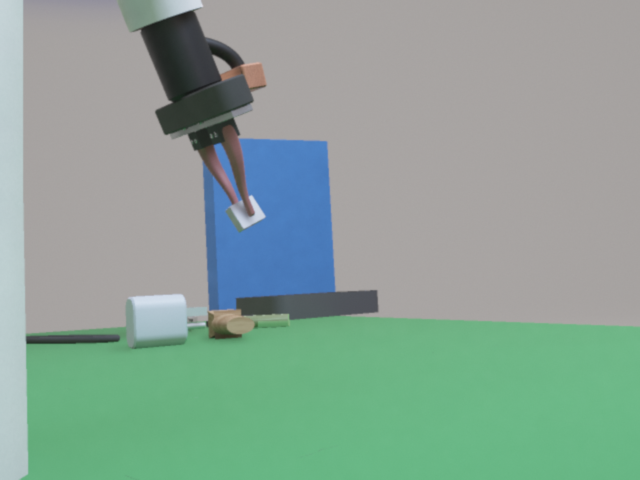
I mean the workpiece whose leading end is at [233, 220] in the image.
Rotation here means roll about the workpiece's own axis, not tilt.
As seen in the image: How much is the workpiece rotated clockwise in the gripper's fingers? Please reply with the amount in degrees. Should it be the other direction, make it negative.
-18.4
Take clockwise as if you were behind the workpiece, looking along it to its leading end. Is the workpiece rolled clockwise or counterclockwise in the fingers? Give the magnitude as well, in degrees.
18.4° clockwise
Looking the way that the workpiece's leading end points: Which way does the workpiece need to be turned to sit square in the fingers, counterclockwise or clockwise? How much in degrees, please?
18.4° counterclockwise
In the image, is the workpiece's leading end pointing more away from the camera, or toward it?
toward
